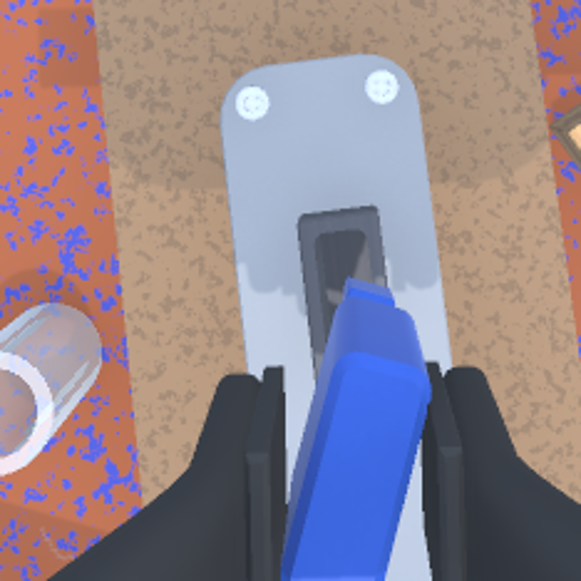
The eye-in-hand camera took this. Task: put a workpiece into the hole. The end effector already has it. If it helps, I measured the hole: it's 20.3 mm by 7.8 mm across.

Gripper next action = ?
Twist the workpiece 22.1° counterclockwise, as seen from its tail end. Shift the workpiece 0.7 mm left and 2.8 mm closer to the camera. Then guide it straight in.

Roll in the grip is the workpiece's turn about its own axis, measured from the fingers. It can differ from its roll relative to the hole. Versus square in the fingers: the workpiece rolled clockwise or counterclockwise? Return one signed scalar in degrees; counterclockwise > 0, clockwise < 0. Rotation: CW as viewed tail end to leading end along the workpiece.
-16.6

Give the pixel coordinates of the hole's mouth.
(347, 301)

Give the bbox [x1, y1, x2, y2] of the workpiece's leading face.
[313, 276, 391, 414]

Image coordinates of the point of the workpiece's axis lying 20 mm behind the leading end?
(353, 406)

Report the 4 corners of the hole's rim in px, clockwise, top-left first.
(312, 234), (365, 227), (382, 368), (329, 375)

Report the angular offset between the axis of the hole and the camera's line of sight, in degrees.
15.6

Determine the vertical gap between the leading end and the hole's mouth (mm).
10.8

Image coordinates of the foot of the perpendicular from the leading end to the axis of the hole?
(347, 324)

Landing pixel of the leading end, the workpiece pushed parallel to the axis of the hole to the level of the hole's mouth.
(352, 320)
